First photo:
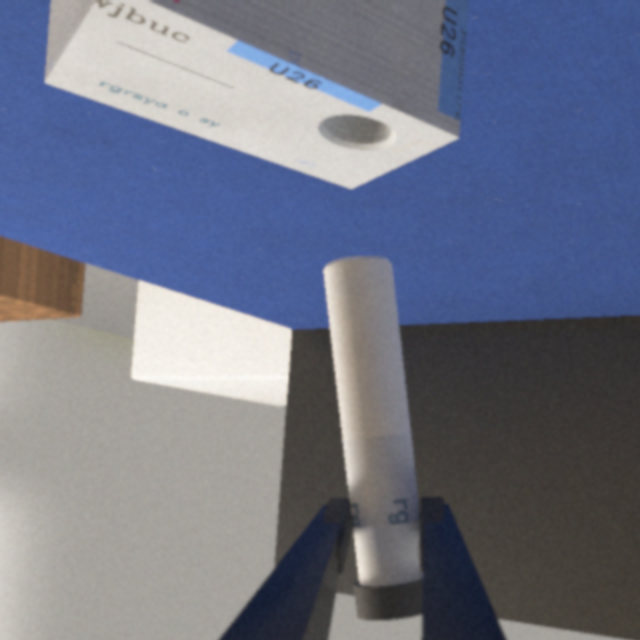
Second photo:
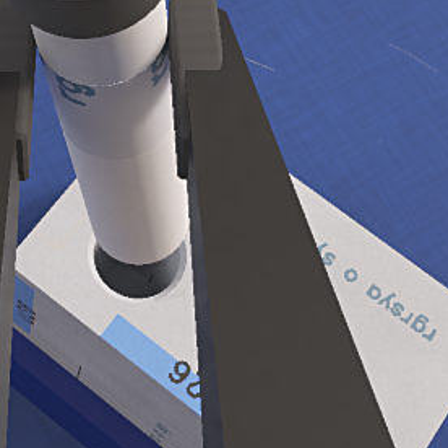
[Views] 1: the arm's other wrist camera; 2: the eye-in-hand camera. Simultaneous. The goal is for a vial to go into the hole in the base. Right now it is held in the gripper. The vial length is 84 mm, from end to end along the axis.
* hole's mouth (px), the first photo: [357, 133]
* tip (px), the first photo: [357, 263]
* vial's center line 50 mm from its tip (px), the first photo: [381, 473]
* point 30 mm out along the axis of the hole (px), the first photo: [348, 256]
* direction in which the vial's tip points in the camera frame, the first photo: [-0.11, -0.99, -0.05]
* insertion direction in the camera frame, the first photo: [0.07, -1.00, 0.01]
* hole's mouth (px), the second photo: [137, 253]
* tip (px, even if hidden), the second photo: [140, 219]
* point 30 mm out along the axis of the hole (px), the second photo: [155, 199]
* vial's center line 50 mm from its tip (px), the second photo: [110, 74]
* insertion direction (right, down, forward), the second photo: [-0.09, 0.45, 0.89]
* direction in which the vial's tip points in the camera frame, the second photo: [0.09, 0.49, 0.86]
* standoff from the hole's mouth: 33 mm
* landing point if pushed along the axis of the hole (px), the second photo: [122, 277]
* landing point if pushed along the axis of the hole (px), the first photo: [367, 125]
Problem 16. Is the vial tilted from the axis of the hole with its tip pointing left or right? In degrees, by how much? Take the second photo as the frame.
right, 11°
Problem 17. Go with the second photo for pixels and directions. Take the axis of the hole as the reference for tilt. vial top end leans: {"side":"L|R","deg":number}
{"side":"L","deg":11}
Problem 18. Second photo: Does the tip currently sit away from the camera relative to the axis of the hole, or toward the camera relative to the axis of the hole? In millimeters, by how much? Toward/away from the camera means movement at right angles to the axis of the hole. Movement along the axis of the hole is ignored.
toward, 5 mm
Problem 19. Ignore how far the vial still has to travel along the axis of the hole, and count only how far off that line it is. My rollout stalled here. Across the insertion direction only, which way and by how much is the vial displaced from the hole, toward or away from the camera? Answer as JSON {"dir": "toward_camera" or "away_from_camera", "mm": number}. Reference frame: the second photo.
{"dir": "toward_camera", "mm": 5}
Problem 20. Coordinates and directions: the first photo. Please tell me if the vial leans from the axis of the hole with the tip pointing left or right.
left
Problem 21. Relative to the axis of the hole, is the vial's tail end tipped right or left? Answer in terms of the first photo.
right
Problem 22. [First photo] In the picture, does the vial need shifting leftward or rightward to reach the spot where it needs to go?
It needs shifting leftward.
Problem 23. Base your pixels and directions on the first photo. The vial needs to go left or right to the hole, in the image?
Left
